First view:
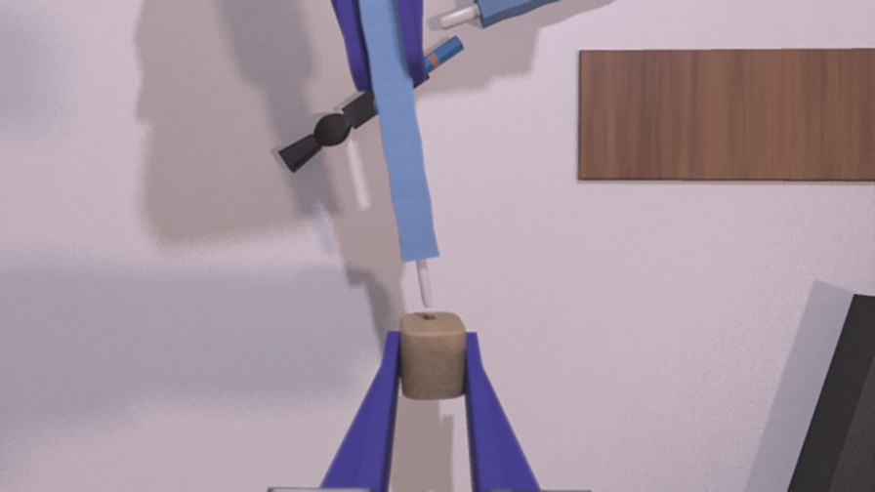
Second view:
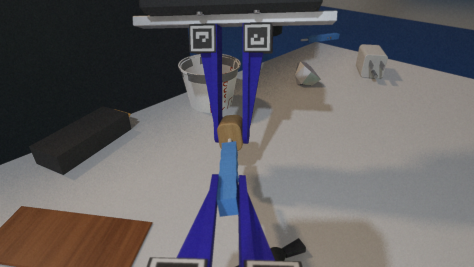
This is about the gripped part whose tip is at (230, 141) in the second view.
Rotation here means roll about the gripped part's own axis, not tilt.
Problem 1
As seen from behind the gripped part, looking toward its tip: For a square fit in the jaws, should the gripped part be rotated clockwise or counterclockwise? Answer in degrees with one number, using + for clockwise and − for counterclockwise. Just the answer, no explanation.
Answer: 9.7

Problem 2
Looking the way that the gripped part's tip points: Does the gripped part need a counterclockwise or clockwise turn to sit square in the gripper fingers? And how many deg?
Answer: 9.7 degrees clockwise
